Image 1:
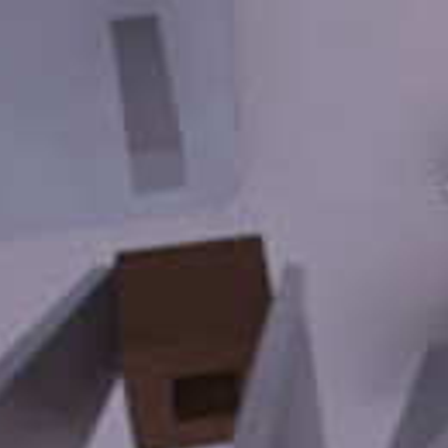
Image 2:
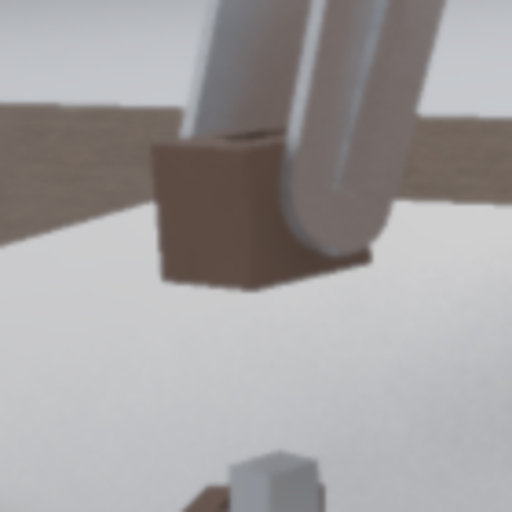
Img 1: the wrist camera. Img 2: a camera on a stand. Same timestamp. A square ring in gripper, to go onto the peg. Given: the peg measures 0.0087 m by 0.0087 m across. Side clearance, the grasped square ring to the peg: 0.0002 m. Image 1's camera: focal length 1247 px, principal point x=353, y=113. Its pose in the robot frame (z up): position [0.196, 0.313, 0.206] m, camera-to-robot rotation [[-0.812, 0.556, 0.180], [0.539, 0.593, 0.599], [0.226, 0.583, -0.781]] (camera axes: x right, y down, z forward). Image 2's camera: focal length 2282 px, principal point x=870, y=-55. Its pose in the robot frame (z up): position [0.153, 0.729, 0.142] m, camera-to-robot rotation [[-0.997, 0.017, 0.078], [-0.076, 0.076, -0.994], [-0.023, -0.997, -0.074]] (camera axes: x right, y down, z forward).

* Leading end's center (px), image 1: x=194, y=294
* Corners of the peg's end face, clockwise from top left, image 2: x=228, y=465, x=279, y=450, x=318, y=460, x=268, y=475
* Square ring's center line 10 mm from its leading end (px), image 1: x=200, y=344
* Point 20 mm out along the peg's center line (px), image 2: x=267, y=322
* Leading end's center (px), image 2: x=267, y=273
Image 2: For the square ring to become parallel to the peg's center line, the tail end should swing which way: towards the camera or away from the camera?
Towards
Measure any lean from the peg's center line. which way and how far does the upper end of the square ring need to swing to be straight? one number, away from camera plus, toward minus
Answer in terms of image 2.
-2°
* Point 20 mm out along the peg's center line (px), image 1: x=172, y=254
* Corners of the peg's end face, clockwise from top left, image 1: x=128, y=154, x=183, y=146, x=188, y=188, x=134, y=196
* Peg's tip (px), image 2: x=273, y=462
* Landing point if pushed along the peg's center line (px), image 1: x=173, y=176
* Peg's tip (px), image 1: x=158, y=171
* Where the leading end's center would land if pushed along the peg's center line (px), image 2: x=275, y=467
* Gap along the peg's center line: 27.5 mm
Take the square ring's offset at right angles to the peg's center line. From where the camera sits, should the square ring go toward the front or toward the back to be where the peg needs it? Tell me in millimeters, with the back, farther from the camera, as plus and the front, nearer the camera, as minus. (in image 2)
+2.6 mm
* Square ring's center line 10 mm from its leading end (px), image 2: x=262, y=202
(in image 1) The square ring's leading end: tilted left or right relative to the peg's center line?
Right
